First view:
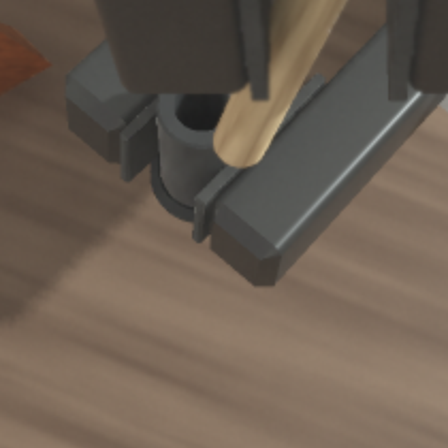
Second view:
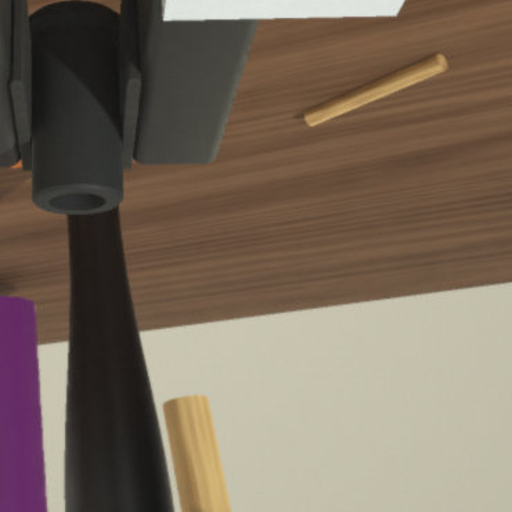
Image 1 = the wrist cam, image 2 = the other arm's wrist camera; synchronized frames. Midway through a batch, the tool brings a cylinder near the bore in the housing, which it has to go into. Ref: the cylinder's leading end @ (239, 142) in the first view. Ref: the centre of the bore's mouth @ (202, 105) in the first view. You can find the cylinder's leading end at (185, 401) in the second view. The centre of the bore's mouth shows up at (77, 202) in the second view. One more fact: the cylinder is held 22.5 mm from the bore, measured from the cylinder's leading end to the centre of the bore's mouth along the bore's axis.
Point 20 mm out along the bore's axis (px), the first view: (201, 31)
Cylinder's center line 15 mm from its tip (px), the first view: (270, 80)
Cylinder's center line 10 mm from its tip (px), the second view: (202, 490)
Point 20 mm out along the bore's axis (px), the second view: (81, 372)
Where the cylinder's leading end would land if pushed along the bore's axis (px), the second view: (173, 219)
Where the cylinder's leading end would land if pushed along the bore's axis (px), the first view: (235, 215)
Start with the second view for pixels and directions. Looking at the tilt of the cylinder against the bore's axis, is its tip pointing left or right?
Left
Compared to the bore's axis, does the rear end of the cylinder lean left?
No
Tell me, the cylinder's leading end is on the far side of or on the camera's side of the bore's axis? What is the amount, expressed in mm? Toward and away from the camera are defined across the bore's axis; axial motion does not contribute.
8.6 mm to the far side
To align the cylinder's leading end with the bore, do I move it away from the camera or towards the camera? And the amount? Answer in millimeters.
8.6 mm towards
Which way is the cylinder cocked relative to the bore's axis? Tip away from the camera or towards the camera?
Away
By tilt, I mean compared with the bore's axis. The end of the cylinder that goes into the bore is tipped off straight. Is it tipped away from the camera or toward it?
away
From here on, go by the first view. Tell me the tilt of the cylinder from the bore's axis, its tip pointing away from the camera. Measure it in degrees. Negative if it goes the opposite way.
-1
